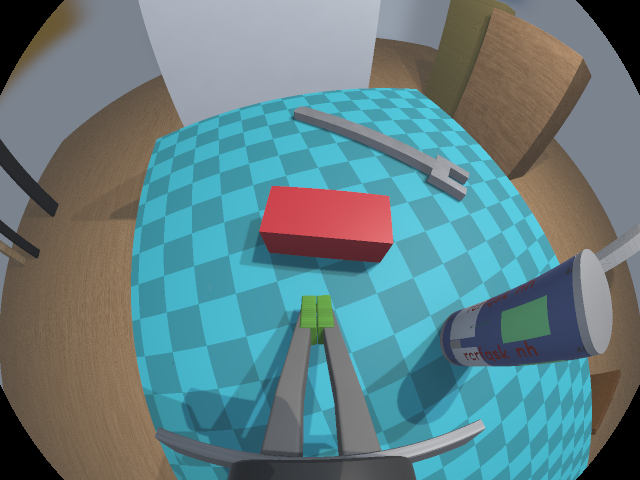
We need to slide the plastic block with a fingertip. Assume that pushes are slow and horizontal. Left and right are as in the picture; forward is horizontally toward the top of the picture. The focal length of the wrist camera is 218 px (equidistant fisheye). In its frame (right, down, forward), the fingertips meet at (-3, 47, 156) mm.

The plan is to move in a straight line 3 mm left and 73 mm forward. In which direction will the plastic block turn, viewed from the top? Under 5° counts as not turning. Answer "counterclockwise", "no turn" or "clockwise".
clockwise

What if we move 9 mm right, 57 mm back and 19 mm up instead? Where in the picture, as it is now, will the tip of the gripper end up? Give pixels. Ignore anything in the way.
(331, 386)

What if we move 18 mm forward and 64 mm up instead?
(316, 243)

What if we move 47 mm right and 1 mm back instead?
(378, 304)
